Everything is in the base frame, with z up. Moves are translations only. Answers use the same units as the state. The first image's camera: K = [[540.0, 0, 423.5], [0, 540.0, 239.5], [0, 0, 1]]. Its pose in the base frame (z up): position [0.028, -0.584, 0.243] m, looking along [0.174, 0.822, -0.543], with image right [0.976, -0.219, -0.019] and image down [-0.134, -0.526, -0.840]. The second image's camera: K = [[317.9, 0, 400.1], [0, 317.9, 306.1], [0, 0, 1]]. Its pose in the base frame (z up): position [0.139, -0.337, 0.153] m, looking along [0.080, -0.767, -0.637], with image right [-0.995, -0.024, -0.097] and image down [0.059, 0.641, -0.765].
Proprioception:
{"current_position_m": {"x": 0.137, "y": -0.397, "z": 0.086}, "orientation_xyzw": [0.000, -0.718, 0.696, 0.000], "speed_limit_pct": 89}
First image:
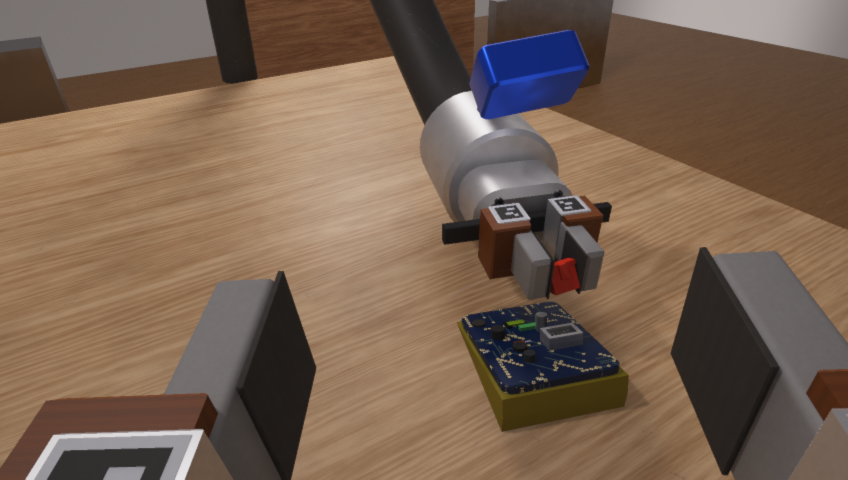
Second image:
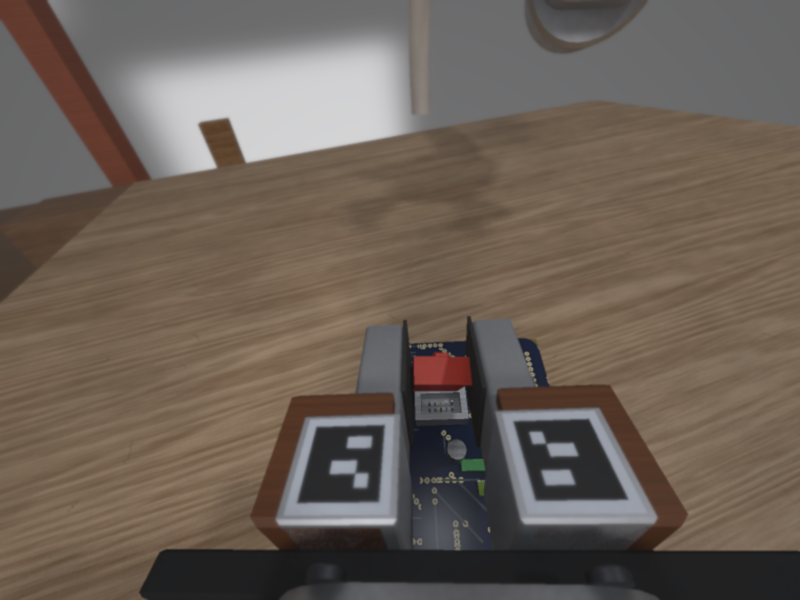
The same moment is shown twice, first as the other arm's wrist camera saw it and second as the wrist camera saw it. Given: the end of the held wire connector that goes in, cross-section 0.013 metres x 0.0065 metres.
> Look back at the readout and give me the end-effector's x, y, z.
{"x": 0.137, "y": -0.397, "z": 0.086}
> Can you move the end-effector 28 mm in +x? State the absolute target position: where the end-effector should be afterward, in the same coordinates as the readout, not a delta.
{"x": 0.165, "y": -0.397, "z": 0.086}
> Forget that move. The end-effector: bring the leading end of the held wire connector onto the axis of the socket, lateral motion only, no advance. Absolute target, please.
{"x": 0.135, "y": -0.398, "z": 0.086}
